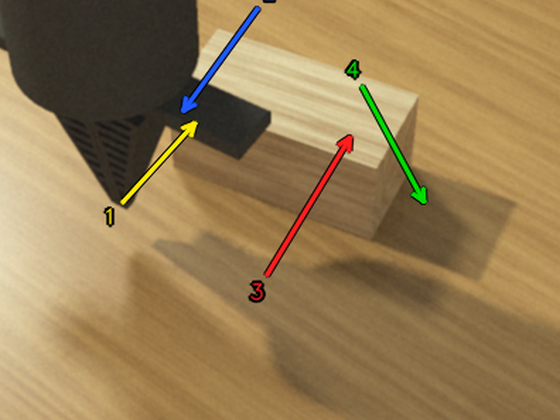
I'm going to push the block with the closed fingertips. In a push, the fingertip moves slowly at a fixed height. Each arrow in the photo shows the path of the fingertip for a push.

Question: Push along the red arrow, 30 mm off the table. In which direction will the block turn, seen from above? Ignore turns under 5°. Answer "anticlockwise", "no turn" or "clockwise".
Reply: anticlockwise
